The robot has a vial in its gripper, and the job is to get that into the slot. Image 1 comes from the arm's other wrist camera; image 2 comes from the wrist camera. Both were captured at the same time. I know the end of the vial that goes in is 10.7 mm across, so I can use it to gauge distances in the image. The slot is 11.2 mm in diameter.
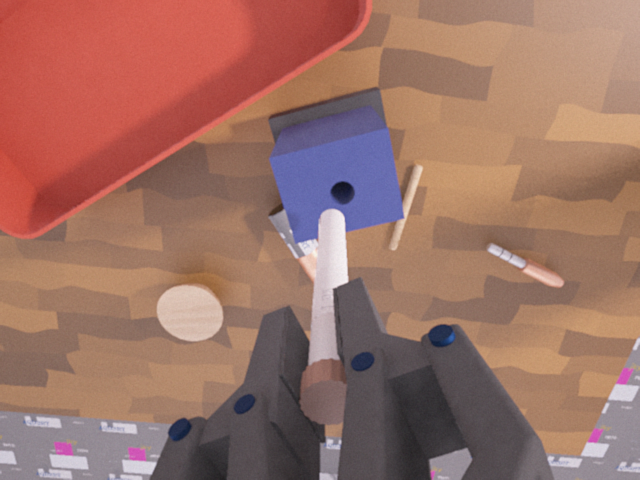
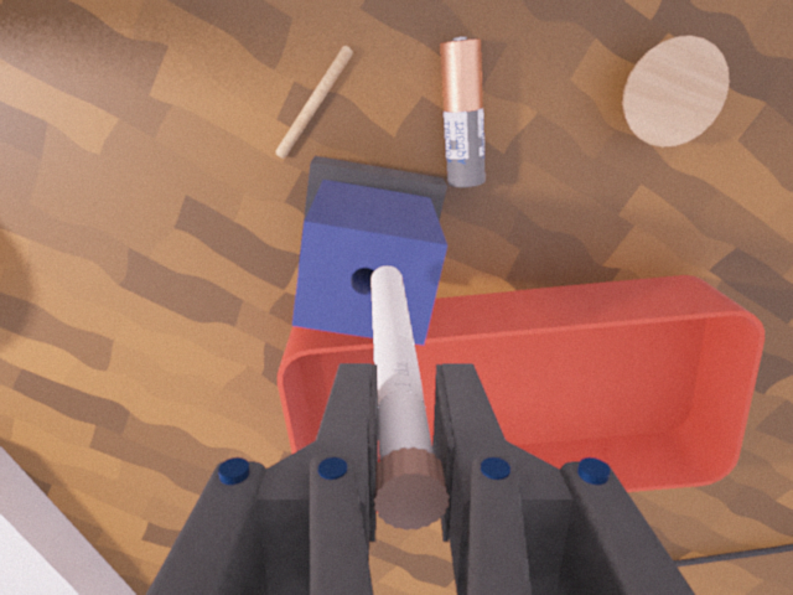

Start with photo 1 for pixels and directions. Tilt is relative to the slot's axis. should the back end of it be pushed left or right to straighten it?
right

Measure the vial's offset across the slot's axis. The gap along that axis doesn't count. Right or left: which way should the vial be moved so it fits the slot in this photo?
right

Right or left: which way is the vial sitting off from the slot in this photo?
left

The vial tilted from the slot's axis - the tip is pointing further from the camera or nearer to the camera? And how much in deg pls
0°

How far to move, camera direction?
8 mm toward the camera.
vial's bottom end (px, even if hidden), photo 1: [331, 220]
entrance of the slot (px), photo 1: [342, 193]
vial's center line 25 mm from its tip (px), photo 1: [331, 244]
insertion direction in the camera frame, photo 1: [0.02, -0.42, 0.91]
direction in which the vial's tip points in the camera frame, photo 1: [0.04, -0.43, 0.90]
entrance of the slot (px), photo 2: [365, 281]
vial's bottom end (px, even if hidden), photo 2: [386, 279]
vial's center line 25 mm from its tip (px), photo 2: [390, 309]
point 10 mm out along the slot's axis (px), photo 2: [364, 291]
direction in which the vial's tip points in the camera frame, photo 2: [-0.05, -0.41, 0.91]
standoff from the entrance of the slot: 12 mm
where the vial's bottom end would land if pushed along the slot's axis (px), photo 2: [386, 267]
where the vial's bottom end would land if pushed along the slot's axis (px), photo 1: [331, 210]
